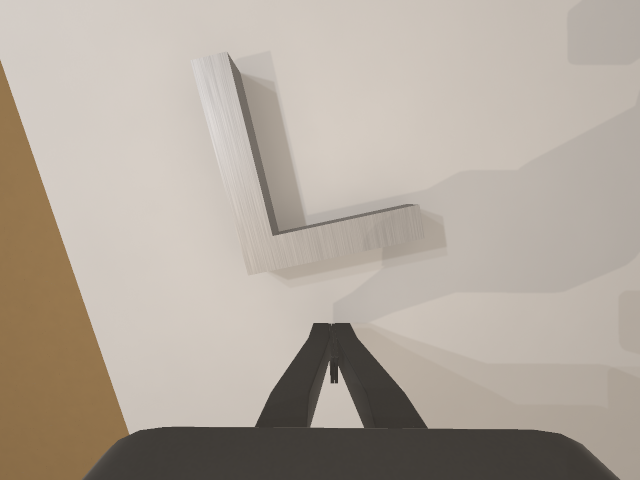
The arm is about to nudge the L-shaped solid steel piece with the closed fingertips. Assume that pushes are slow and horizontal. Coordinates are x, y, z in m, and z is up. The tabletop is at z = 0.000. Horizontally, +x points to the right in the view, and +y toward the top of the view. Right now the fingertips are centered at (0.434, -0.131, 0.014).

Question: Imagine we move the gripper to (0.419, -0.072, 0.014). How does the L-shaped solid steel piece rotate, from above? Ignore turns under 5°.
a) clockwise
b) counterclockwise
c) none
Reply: c

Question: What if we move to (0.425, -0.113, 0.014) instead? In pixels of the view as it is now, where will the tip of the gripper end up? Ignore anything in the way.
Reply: (315, 304)

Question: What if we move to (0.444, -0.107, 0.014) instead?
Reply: (348, 294)

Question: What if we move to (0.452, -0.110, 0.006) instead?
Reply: (360, 294)

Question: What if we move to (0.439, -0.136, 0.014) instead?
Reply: (338, 341)
